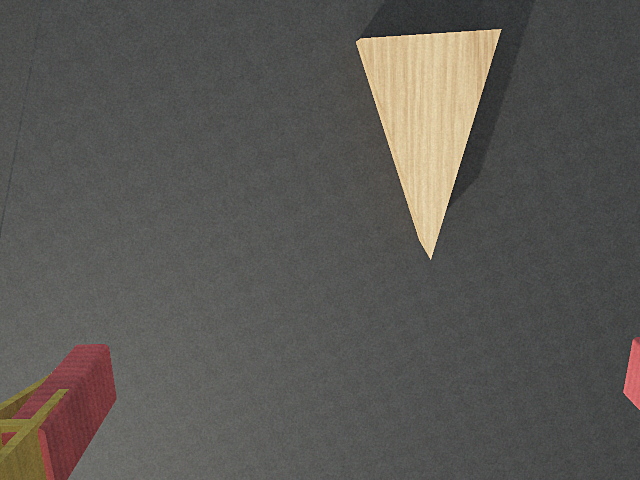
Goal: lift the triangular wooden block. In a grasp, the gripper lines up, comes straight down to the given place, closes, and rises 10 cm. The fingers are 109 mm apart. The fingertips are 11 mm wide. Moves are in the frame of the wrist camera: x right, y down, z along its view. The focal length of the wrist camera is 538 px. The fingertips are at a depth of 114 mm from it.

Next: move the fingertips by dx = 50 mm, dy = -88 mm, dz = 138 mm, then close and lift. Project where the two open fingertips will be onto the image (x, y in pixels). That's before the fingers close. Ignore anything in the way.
[333, 113] and [565, 110]

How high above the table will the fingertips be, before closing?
13 mm

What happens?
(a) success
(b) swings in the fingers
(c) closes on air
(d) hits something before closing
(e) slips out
a

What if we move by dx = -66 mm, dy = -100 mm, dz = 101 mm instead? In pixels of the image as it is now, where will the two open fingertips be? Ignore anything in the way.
[46, 61] and [317, 57]
